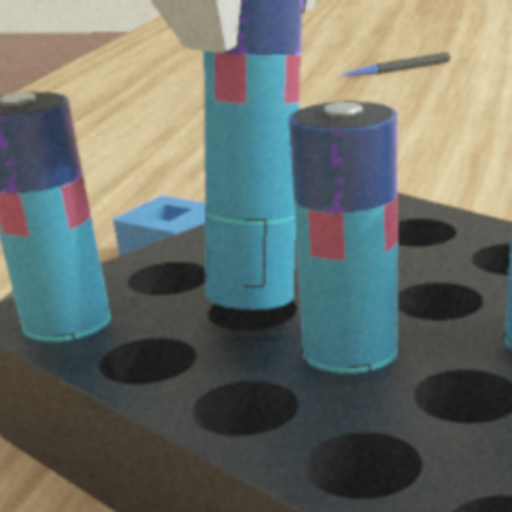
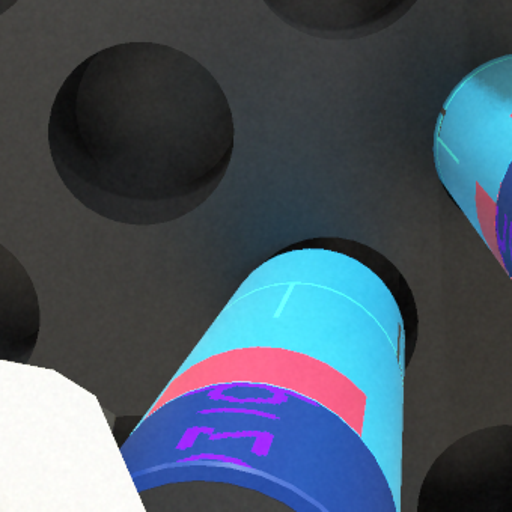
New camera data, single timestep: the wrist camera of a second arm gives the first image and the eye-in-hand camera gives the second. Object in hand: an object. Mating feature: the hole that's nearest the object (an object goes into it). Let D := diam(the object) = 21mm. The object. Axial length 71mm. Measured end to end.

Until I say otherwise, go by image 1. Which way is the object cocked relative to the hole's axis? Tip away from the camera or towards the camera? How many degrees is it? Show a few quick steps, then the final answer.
If it were straight, the object would be seen about 66° from end-on
It's seen about 73° from end-on
Its tail end leans 73 - 66 = 7° away from the camera, so its tip points towards the camera
So: Towards, 7°
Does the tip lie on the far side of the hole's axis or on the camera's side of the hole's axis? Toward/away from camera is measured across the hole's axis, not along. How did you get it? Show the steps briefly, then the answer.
Image 1: tip at x=249, y=296, hole at x=252, y=310
Image 2: tip at x=314, y=338, hole at x=327, y=326
Let g be the gap along the axis, d the offset away from image 1's camera, and s the offset to the right in image 1
s ≈ -0.4 mm
In image 1 it looks 3.4 mm out along the axis: 0.91 g + 0.43 d = 3.4
In image 2 it looks -1.7 mm across the axis (right is positive): -0.99 d + 0.11 s = -1.7
Solving: g = 2.9 mm, d = 1.7 mm
So: Far side
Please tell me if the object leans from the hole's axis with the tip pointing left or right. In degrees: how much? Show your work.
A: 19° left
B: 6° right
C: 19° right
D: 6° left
Tip at x=249, y=296
50 mm back along its center line: x=252, y=72
If it were straight, that would be at x=228, y=77
The difference has a component of 24.6 px right
At about 4.69 px/mm, that's 24.6 / 4.69 = 5.2 mm
Its tail end leans asin(5.2 / 50) = 6° that way, so its tip points left
So: D
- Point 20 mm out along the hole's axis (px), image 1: x=244, y=230
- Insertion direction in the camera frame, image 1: [0.04, 0.82, 0.57]
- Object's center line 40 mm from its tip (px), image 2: x=272, y=460
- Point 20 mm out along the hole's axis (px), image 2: x=337, y=392
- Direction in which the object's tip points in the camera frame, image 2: [0.12, -0.01, 0.99]
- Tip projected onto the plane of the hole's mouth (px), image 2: x=313, y=329
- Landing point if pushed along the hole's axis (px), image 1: x=250, y=307
